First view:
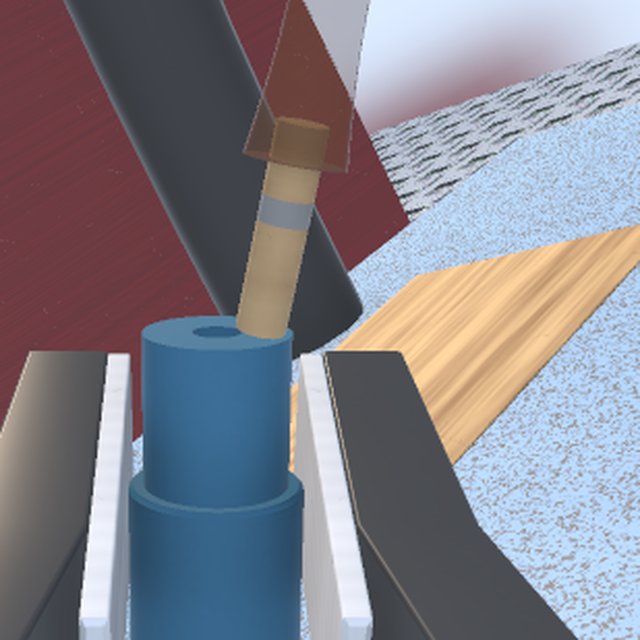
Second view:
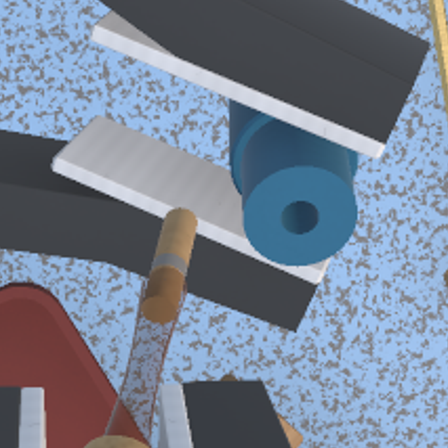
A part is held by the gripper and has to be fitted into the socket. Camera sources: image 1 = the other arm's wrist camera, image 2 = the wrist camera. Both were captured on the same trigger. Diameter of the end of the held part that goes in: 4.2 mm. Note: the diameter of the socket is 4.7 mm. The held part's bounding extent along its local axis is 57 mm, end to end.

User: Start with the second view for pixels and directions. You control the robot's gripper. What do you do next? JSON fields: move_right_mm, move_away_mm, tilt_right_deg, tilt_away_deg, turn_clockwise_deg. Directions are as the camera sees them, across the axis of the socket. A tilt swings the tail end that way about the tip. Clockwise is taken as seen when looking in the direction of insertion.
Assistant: {"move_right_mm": 14.6, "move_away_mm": 2.4, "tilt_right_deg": 8, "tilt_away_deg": -8, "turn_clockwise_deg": 0}
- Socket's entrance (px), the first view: (217, 332)
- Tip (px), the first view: (260, 330)
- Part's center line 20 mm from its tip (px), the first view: (311, 83)
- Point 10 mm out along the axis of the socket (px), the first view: (217, 225)
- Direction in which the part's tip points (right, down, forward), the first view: [-0.17, 0.92, 0.35]
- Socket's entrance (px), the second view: (299, 217)
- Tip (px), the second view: (181, 220)
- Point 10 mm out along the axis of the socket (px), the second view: (304, 258)
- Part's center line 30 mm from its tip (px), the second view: (139, 389)
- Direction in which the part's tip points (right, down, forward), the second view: [0.21, -0.72, 0.66]
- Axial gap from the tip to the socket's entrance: 3.5 mm
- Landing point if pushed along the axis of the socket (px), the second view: (181, 207)
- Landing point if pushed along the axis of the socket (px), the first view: (259, 371)
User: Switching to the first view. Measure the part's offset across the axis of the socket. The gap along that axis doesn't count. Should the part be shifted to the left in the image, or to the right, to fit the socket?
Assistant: It should be shifted to the left.
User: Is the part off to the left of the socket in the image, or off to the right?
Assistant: It's off to the right.
